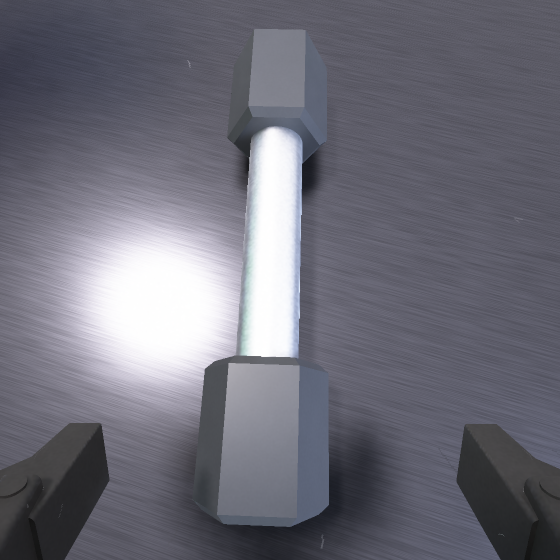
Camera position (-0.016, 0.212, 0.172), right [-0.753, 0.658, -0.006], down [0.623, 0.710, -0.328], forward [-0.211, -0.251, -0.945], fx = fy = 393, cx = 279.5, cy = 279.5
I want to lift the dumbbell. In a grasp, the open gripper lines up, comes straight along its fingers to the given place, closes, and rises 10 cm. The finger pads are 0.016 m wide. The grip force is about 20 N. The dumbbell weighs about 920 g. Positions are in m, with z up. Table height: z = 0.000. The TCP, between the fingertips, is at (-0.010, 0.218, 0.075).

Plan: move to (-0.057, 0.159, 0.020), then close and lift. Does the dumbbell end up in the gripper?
Yes

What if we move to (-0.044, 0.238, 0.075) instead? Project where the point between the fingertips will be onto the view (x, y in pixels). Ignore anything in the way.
(446, 419)

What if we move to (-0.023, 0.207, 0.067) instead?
(290, 381)
